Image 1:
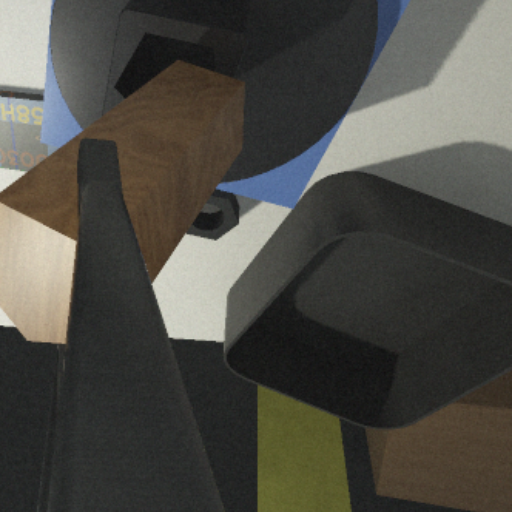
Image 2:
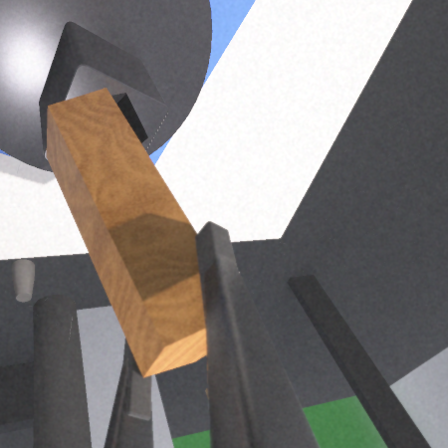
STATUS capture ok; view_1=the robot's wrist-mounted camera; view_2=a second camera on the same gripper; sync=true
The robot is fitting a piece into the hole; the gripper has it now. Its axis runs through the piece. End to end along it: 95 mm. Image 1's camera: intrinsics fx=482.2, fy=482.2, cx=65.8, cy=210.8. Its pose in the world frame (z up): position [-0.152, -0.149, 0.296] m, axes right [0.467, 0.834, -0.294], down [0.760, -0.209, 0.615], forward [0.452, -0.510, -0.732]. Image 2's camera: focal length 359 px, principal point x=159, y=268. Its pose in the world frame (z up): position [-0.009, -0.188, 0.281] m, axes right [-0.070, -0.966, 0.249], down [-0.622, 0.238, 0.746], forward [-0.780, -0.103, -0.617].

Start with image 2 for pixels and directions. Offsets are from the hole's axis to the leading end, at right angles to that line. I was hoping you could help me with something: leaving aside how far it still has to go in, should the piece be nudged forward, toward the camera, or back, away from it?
back
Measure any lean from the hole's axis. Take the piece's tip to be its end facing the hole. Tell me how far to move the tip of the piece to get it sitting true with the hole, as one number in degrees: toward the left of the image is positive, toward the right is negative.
-10°
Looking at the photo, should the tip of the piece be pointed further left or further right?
It should be pointed further right.
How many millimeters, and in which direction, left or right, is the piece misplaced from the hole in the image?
8 mm, left
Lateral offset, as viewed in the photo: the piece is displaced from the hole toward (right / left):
Left
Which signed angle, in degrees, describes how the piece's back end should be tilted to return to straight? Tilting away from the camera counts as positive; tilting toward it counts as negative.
-12°
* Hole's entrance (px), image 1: x=167, y=83
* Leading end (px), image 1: x=196, y=114
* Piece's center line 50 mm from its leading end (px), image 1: x=132, y=180
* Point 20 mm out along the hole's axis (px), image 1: x=158, y=110
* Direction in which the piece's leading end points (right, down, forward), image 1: [0.52, -0.49, 0.70]
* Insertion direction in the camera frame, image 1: [0.29, -0.62, 0.73]
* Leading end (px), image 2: x=85, y=131
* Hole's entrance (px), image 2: x=106, y=133
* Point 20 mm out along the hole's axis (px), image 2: x=113, y=159
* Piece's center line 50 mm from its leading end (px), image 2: x=136, y=225
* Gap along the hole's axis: 11 mm
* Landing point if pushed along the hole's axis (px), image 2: x=82, y=117
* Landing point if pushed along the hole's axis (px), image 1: x=199, y=98
